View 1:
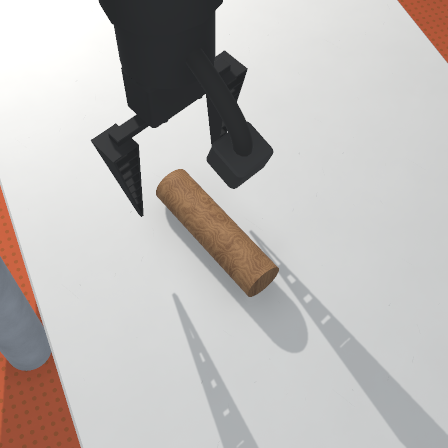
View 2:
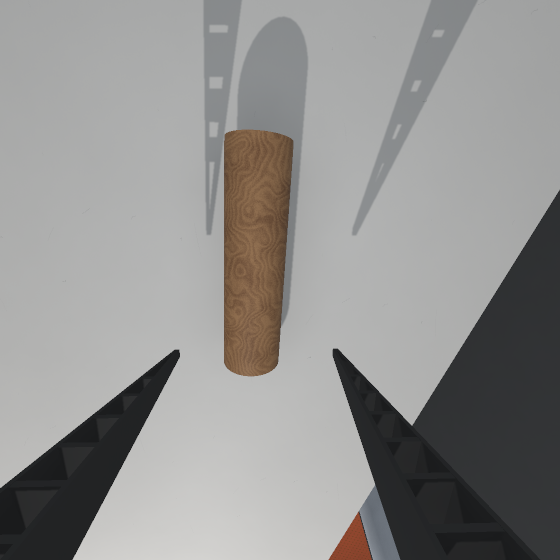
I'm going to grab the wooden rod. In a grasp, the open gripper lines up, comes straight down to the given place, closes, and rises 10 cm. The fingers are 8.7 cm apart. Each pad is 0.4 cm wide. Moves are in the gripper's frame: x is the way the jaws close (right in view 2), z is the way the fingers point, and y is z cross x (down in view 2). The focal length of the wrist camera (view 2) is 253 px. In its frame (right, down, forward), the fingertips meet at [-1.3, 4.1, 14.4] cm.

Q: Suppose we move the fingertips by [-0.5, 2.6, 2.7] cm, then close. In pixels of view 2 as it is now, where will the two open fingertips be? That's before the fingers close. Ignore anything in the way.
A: [190, 365] and [314, 363]

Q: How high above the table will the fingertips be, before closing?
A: 1.5 cm

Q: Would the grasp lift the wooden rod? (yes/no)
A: no

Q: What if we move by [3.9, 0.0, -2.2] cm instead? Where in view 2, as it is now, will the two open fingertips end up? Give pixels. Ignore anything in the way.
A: [245, 377] and [422, 375]

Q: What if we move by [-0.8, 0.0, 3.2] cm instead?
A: [185, 327] and [311, 326]
